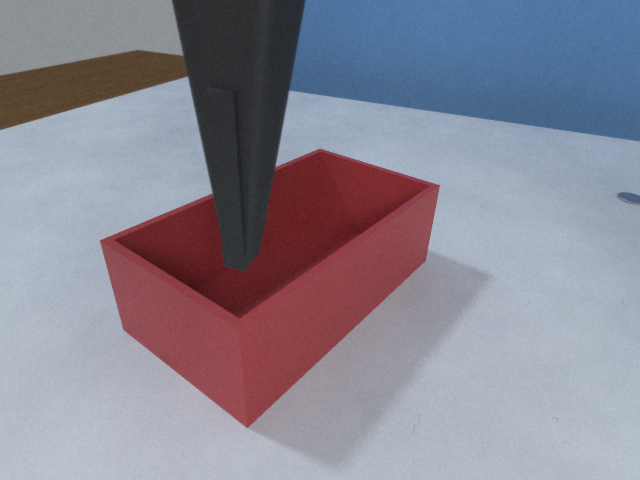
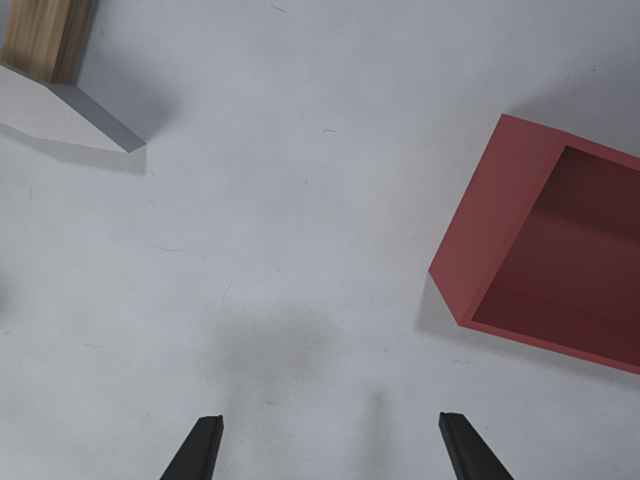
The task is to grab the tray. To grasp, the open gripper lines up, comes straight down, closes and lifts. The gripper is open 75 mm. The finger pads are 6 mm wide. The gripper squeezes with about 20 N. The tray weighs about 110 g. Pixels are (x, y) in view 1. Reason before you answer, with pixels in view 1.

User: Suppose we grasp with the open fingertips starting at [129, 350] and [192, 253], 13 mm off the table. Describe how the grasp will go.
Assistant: Way in: clear.
The fingers overlap it by 38 mm from their tips.
They meet a corner or a slope.
That's too steep for friction to hold.
Answer: It slips out as the fingers close.
